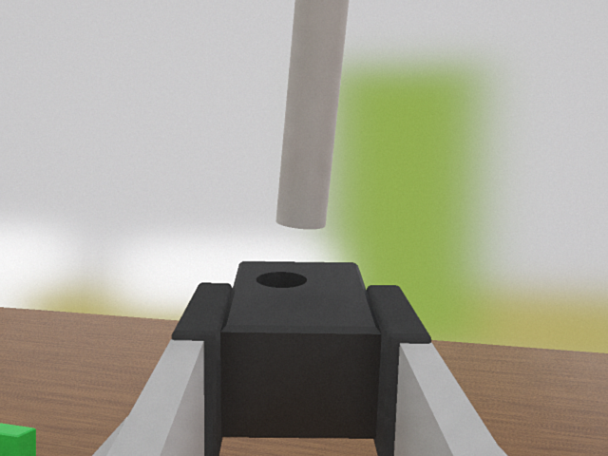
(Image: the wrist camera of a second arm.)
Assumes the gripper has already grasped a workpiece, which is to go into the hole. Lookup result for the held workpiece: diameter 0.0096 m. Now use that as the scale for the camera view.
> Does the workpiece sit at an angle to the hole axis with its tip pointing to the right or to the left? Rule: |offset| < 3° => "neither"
Left
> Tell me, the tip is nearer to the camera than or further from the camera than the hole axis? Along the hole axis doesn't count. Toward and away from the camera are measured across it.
Further
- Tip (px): (300, 223)
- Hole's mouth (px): (281, 279)
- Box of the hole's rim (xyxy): [256, 271, 306, 287]
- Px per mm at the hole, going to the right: 5.2
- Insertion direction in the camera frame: [-0.02, 0.97, 0.24]
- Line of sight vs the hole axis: 71.6°
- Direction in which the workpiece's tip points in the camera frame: [-0.09, 0.97, 0.22]
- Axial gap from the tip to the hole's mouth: 11 mm
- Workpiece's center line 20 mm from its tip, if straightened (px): (303, 117)
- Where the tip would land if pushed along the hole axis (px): (299, 277)
